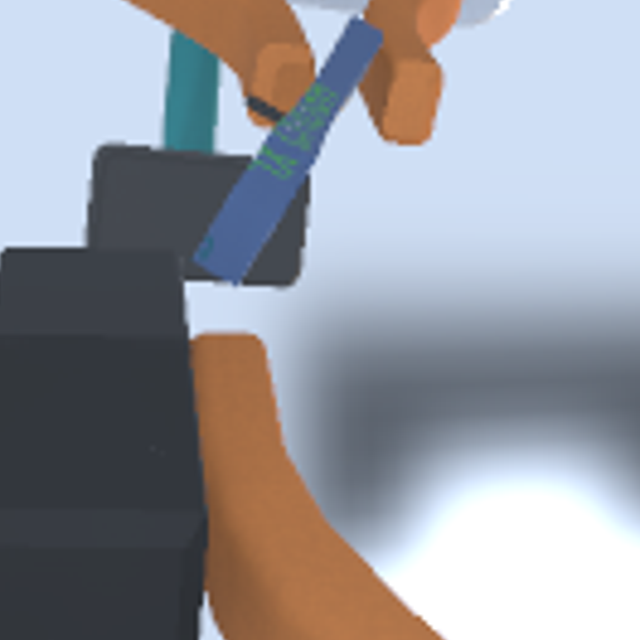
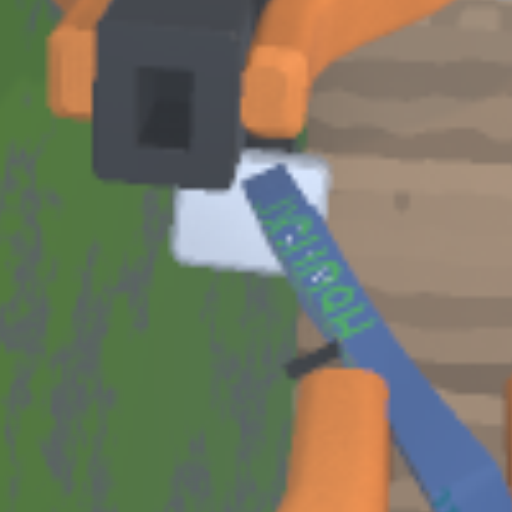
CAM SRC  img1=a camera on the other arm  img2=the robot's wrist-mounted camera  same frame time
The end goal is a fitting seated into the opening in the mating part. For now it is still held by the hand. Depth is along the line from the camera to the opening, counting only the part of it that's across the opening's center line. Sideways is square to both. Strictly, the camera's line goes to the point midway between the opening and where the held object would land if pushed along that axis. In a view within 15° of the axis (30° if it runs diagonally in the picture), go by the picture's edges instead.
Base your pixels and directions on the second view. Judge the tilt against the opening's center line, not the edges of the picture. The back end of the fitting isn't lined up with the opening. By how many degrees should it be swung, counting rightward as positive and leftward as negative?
-19°

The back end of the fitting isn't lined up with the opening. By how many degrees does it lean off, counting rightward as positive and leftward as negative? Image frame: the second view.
+19°

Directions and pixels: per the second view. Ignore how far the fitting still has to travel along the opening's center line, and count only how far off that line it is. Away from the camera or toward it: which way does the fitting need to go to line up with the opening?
toward

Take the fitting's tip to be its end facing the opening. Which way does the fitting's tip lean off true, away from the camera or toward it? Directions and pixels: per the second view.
Away

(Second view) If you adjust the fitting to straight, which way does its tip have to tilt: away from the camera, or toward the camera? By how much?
Toward the camera, 8 degrees

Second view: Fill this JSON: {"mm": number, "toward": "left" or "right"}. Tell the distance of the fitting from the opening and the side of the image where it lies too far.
{"mm": 15.9, "toward": "right"}

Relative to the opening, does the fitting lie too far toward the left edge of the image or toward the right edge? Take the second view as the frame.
It lies too far toward the right edge.

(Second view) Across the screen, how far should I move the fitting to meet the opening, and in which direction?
15.9 mm to the left

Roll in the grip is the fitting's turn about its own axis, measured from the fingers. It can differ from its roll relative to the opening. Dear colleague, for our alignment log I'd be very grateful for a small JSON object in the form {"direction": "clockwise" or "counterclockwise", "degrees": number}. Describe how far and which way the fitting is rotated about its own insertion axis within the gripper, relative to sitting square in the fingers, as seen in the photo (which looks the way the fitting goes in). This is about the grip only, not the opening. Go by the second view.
{"direction": "counterclockwise", "degrees": 18}

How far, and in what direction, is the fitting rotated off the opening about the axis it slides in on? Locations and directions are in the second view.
24 degrees counterclockwise

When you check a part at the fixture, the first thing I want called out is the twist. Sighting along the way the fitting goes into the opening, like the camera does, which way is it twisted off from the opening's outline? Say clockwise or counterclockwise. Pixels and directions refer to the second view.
counterclockwise

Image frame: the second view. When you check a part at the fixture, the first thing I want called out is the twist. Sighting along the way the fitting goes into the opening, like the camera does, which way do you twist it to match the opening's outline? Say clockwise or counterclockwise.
clockwise
